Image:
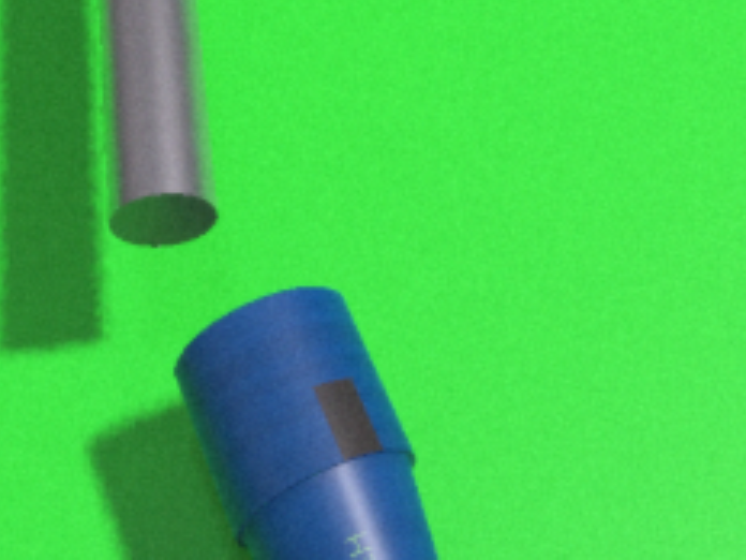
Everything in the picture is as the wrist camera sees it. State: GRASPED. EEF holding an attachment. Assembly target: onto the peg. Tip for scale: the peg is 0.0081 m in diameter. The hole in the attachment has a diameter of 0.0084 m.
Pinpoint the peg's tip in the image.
(163, 220)
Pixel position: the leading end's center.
(259, 334)
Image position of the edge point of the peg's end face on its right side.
(217, 215)
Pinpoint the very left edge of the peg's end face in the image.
(108, 226)
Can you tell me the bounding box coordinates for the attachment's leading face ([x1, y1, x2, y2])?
[172, 283, 342, 384]
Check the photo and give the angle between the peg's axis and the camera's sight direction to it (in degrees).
62
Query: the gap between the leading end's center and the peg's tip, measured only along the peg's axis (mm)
6.3
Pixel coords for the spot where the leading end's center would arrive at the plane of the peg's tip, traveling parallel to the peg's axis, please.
(250, 256)
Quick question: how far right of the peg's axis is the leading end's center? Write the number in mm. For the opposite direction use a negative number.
6.3
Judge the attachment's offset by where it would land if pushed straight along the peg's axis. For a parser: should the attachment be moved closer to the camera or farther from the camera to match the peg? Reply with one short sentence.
It should be moved closer to the camera.
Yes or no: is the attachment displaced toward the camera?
No
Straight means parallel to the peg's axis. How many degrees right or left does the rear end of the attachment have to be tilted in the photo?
16° left.
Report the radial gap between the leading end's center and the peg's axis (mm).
9.5
